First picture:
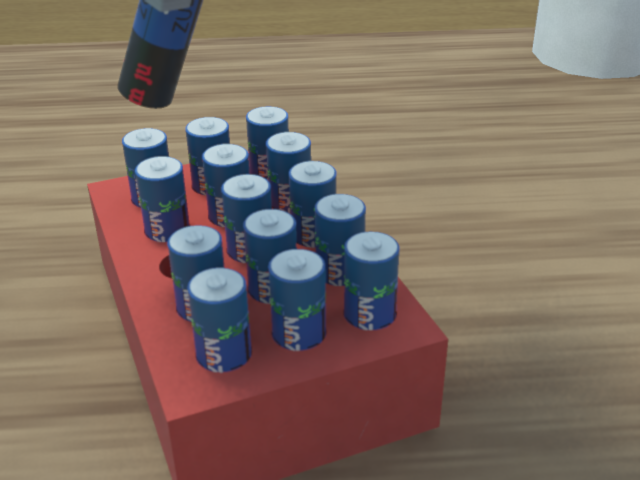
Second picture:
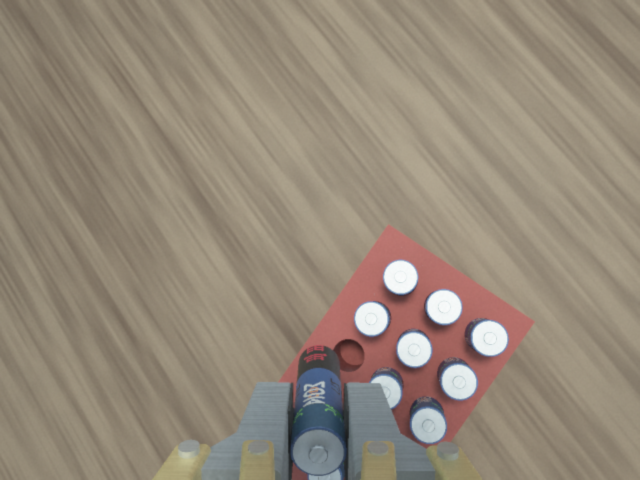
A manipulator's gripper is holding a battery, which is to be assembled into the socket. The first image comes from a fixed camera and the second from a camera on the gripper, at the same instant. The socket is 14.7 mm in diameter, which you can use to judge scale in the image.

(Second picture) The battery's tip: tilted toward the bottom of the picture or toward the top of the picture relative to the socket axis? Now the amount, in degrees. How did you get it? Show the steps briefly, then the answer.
Tip at (318, 363)
50 mm back along its center line: (318, 452)
If it were straight, that would be at (284, 385)
The difference has a component of 68.8 px toward the bottom of the picture
At about 4.08 px/mm, that's 68.8 / 4.08 = 16.9 mm
Its back end leans asin(16.9 / 50) = 20° that way, so its tip points toward the top of the picture
So: Up, 20°
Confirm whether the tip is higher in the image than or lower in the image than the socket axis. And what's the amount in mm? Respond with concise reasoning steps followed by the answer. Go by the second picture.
Tip at (318, 363), socket at (348, 355)
Gap along the axis ≈ 56.1 mm
Pushed straight in, it lands at (340, 349)
Its miss has a component of 5.3 px toward the top of the picture
Scale that way ≈ 2.25 px/mm
Offset = 5.3 / 2.25 = 2.4 mm
So: Higher, 2.4 mm
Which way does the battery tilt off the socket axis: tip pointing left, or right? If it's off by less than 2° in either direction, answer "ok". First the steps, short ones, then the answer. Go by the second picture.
Tip at (318, 363)
50 mm back along its center line: (318, 452)
If it were straight, that would be at (284, 385)
The difference has a component of 30.8 px right
At about 3.86 px/mm, that's 30.8 / 3.86 = 8.0 mm
Its back end leans asin(8.0 / 50) = 9° that way, so its tip points left
So: Left
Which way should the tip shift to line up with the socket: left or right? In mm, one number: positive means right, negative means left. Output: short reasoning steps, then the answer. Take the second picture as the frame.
Tip at (318, 363), socket at (348, 355)
Gap along the axis ≈ 56.1 mm
Pushed straight in, it lands at (340, 349)
Its miss has a component of 8.1 px left
Scale that way ≈ 2.2 px/mm
Offset = 8.1 / 2.2 = 3.7 mm
So: 3.7
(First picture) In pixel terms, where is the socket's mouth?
(183, 264)
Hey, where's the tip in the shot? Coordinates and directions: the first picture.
(144, 93)
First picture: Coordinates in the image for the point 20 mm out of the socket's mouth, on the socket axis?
(176, 208)
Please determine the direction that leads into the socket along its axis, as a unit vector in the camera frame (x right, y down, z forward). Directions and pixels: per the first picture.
[0.01, 0.82, 0.57]
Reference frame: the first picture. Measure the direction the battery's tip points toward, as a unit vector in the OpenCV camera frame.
[-0.36, 0.74, 0.57]
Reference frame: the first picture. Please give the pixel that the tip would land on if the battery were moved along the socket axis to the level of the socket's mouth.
(169, 268)
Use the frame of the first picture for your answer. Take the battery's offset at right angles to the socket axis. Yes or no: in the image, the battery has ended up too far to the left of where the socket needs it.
Yes
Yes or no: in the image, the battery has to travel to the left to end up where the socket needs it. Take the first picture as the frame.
No
